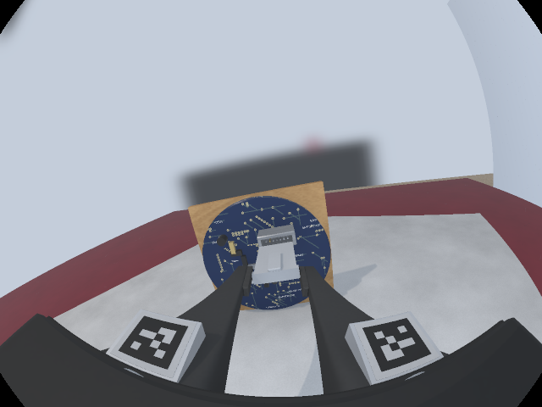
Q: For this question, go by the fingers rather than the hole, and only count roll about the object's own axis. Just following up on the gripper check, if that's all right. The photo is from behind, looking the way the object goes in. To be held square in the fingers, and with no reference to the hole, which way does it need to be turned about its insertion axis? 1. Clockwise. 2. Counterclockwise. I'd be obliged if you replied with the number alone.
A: 1

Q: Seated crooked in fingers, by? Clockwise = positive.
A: -11°
